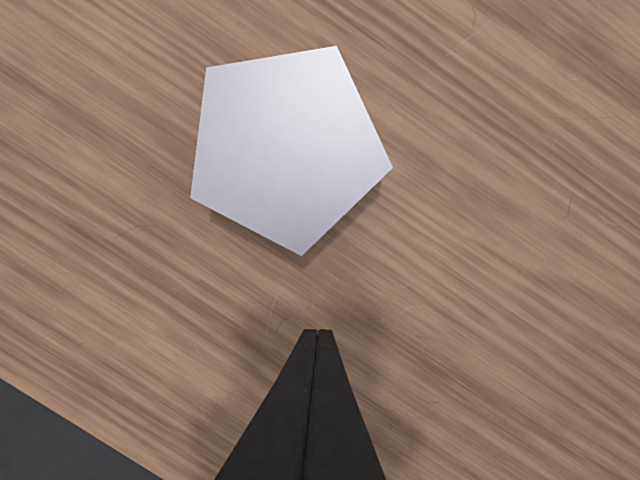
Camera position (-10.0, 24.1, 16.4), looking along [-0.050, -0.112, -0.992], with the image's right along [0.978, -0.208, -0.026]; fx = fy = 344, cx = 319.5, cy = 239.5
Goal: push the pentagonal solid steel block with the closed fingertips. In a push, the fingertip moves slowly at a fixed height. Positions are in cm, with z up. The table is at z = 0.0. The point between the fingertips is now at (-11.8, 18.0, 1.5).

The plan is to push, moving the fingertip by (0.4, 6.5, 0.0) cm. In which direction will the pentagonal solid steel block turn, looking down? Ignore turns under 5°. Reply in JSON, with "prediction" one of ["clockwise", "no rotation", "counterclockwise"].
{"prediction": "no rotation"}
